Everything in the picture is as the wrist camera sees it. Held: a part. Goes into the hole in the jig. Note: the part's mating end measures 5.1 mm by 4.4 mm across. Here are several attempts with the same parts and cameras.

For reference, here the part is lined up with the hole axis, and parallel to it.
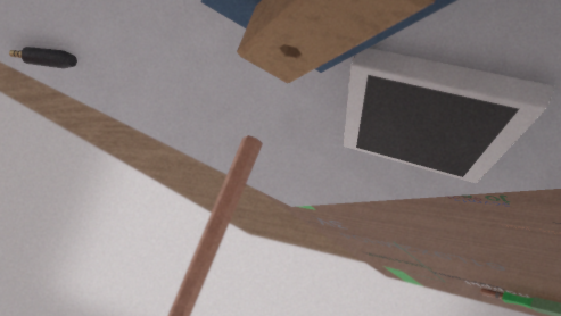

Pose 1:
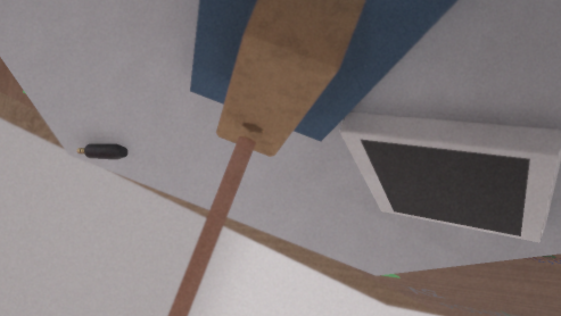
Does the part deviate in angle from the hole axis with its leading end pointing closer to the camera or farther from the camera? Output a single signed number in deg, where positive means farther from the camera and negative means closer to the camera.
0
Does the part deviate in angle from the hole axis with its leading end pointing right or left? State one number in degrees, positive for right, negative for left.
0
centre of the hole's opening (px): (252, 128)
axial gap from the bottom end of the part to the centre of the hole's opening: 3 mm

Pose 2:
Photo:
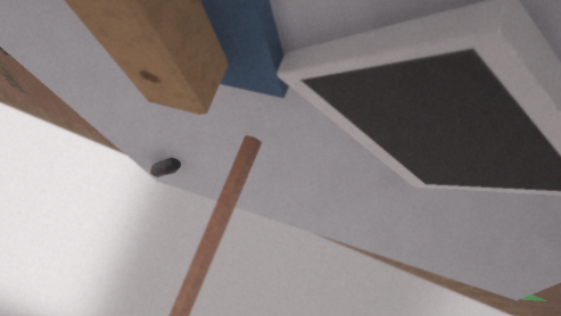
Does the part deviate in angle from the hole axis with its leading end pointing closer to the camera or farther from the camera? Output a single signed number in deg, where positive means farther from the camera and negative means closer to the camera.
0
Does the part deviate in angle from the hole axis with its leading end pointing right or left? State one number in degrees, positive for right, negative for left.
0
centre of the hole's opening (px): (150, 78)
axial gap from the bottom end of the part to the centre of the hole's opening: 1 mm

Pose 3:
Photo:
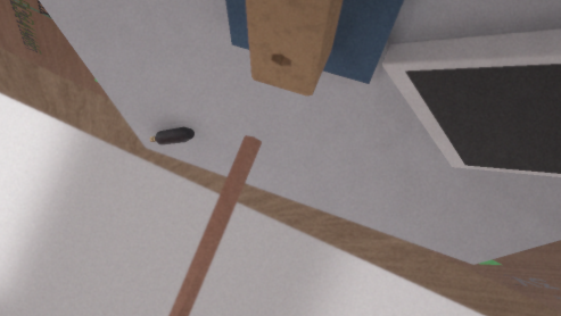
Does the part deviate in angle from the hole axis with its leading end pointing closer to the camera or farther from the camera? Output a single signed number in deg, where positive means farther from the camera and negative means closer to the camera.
0
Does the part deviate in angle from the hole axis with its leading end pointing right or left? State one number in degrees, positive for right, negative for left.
0
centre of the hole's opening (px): (280, 60)
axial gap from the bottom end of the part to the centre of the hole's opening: 21 mm
